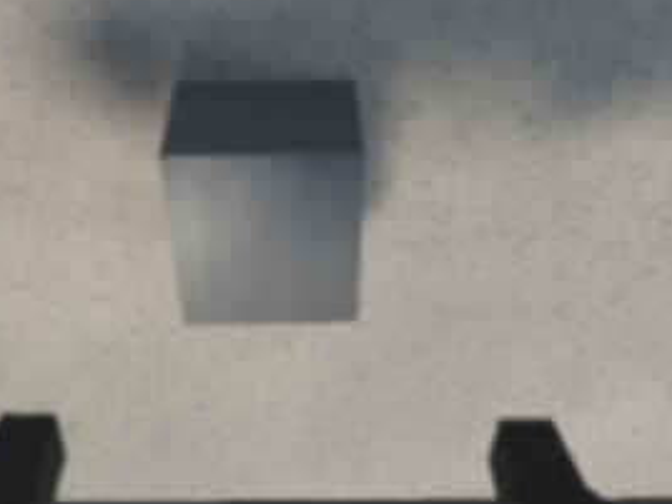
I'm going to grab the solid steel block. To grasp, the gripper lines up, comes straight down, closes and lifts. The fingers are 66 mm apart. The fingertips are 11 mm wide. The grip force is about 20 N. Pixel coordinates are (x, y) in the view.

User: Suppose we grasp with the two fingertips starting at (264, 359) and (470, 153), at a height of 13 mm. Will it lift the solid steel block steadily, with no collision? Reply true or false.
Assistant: false
